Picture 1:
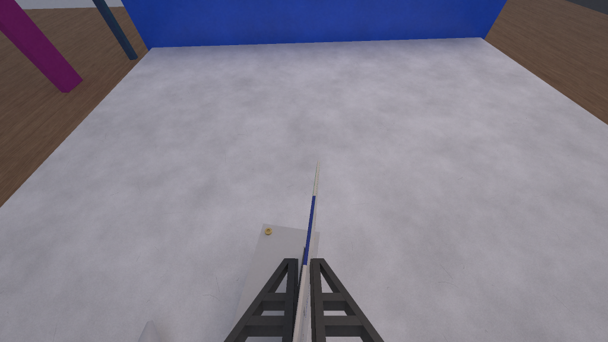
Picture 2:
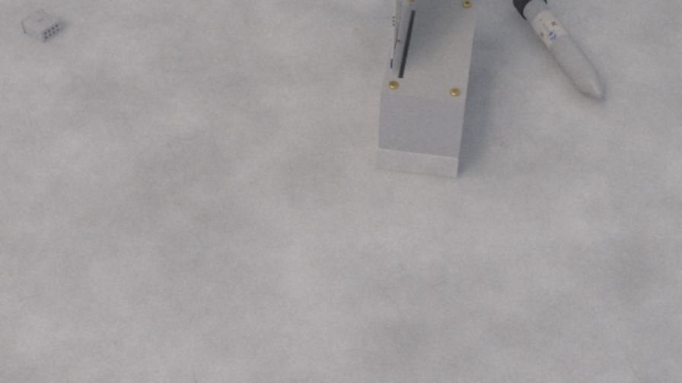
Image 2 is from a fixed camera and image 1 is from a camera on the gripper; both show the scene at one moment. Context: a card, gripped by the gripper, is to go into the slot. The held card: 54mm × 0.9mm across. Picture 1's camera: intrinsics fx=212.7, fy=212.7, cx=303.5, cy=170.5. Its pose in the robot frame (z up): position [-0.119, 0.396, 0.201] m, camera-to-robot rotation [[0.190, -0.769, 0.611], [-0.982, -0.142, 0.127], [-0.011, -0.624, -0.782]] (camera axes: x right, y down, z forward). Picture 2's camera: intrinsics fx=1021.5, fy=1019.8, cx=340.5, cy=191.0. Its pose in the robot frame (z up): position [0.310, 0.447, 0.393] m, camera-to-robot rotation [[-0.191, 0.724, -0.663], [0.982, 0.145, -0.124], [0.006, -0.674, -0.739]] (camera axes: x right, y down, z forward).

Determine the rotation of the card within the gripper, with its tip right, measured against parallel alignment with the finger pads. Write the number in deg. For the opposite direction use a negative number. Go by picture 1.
+1
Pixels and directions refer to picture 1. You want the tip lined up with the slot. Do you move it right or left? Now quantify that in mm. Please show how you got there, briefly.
Tip at x=307, y=295, slot at x=298, y=294
Gap along the axis ≈ 4.3 mm
Pushed straight in, it lands at x=307, y=296
Its miss has a component of 9.3 px right
Scale that way ≈ 1.7 px/mm
Offset = 9.3 / 1.7 = 5.5 mm
=> 5.5 mm left
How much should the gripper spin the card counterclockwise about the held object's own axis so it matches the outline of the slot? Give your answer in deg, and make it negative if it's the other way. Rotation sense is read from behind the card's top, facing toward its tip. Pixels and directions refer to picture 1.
-1
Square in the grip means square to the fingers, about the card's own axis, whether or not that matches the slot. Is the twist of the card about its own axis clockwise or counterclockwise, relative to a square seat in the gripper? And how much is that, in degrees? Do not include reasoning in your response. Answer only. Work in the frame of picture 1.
8 degrees clockwise
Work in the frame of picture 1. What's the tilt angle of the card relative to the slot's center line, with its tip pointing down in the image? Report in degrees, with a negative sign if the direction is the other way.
0
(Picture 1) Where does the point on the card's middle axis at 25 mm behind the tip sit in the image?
x=307, y=286
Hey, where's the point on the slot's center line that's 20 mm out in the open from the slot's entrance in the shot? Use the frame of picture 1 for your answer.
x=297, y=288
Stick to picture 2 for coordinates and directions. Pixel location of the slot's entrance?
x=407, y=42
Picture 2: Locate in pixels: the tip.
x=396, y=34
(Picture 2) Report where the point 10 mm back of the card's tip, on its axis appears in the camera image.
x=397, y=18
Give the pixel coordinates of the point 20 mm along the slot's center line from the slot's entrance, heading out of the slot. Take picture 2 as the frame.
x=409, y=10
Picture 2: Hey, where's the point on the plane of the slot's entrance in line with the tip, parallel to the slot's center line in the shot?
x=396, y=40
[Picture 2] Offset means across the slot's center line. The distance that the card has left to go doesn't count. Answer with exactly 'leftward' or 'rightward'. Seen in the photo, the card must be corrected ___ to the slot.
rightward
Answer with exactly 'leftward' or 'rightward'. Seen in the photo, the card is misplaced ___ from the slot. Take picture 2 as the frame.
leftward
